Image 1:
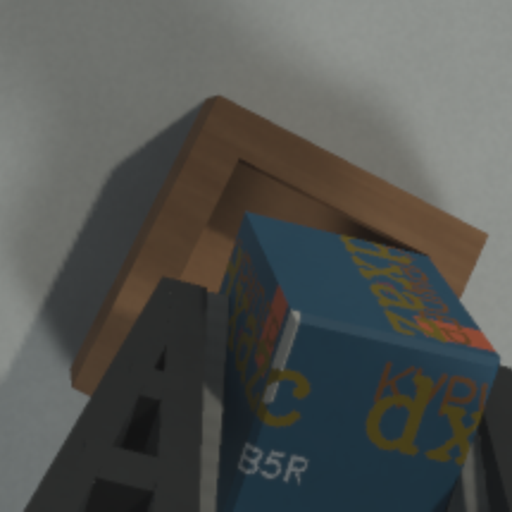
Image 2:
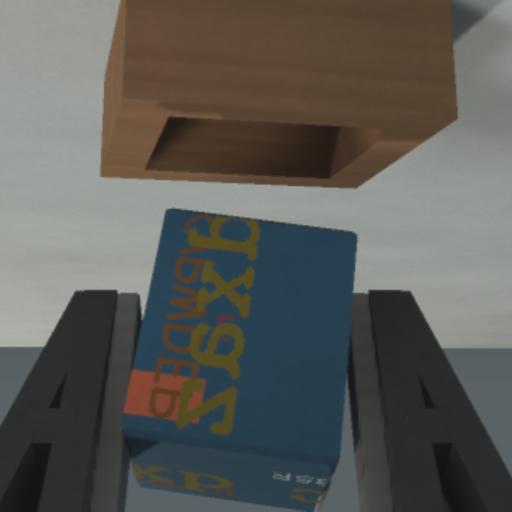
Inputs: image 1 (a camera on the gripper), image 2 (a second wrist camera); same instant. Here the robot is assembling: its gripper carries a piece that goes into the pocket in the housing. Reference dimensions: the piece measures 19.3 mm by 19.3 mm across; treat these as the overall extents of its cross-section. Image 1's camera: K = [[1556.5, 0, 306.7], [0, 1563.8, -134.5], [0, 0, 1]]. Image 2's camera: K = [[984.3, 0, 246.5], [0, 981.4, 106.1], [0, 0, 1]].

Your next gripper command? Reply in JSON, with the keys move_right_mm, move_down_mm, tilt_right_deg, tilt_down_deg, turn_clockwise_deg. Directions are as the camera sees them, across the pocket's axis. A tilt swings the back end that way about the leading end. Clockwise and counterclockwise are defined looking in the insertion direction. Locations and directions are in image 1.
{"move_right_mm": 0.0, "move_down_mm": -0.2, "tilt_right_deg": -3, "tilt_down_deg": -19, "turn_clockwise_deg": 12}

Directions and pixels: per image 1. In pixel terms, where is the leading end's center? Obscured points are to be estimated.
(305, 323)

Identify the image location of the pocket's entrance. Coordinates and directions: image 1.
(286, 308)

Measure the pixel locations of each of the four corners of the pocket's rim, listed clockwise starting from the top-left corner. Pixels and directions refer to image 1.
(239, 157), (430, 256), (335, 463), (137, 363)

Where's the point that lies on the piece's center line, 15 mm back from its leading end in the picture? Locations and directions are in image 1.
(341, 398)

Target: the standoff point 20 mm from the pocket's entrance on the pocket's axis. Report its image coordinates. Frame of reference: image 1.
(320, 330)

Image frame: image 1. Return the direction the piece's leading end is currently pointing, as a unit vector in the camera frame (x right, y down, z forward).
[-0.21, -0.16, 0.96]

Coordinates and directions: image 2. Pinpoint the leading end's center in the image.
(259, 258)

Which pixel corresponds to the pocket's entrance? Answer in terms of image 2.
(258, 151)

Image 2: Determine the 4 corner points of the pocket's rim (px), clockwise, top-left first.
(168, 116), (393, 129), (330, 178), (143, 170)

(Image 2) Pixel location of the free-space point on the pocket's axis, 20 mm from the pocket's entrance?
(259, 334)

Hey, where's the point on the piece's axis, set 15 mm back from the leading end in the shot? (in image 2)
(239, 395)

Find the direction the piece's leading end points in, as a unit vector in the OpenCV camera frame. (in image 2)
[0.13, -0.81, 0.56]

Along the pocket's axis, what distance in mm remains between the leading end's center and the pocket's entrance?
12 mm

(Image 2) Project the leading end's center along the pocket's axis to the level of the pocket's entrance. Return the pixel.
(258, 150)

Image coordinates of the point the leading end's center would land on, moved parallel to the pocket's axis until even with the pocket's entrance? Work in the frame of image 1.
(286, 310)

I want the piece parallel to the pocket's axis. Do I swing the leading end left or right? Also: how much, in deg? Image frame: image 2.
8 degrees left

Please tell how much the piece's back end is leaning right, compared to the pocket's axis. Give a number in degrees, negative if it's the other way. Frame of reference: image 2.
-8
